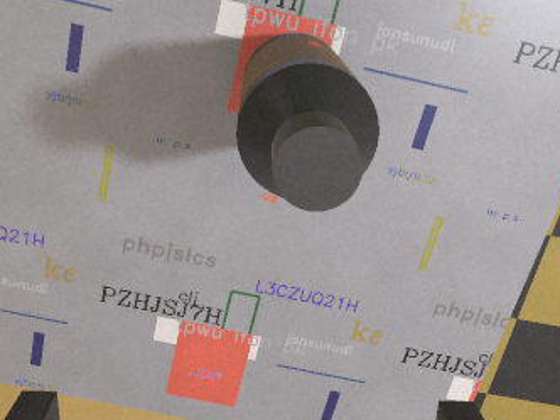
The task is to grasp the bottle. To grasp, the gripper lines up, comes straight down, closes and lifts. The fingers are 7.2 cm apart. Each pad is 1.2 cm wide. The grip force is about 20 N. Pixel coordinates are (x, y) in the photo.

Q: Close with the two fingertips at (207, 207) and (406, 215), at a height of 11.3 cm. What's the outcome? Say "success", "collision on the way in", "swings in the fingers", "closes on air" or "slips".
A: closes on air
